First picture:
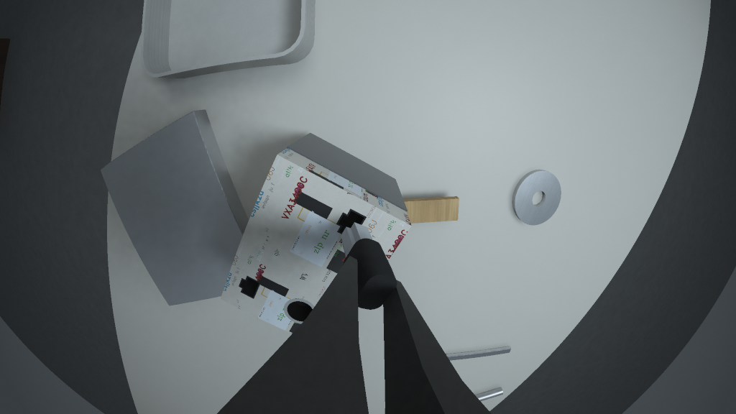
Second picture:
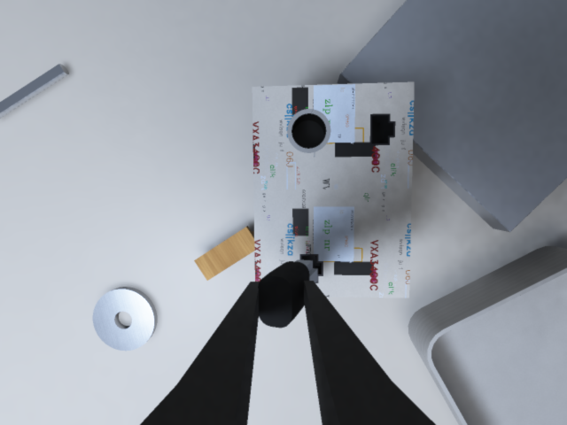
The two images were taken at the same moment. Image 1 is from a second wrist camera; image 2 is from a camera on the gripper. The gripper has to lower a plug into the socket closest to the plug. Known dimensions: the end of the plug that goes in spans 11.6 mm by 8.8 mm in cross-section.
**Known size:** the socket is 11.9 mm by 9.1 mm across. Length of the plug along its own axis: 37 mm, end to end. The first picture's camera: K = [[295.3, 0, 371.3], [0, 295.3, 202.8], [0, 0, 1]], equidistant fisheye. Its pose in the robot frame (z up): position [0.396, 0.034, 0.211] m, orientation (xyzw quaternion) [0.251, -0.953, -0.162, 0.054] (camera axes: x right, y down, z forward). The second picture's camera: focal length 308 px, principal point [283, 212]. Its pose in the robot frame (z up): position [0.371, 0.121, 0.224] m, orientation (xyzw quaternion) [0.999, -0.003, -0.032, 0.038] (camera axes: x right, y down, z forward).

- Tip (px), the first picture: [354, 234]
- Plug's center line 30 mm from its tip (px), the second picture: [281, 295]
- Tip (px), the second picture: [305, 273]
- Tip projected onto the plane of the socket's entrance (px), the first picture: [354, 226]
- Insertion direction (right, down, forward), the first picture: [-0.02, -0.34, 0.94]
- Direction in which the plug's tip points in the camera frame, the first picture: [-0.25, -0.46, 0.85]
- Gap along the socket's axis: 8.8 mm
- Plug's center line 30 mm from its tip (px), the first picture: [371, 280]

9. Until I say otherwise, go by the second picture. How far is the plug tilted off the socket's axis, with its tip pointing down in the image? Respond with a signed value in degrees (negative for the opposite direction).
0.7
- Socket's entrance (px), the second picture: [309, 268]
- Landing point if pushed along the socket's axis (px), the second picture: [305, 268]

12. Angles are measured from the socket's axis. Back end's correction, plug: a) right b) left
a

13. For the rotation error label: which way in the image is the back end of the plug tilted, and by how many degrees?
Left, 15.6°
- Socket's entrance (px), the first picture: [351, 224]
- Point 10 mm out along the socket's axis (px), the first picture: [350, 233]

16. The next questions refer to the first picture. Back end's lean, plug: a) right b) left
a

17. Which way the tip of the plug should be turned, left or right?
It should be turned to the right.
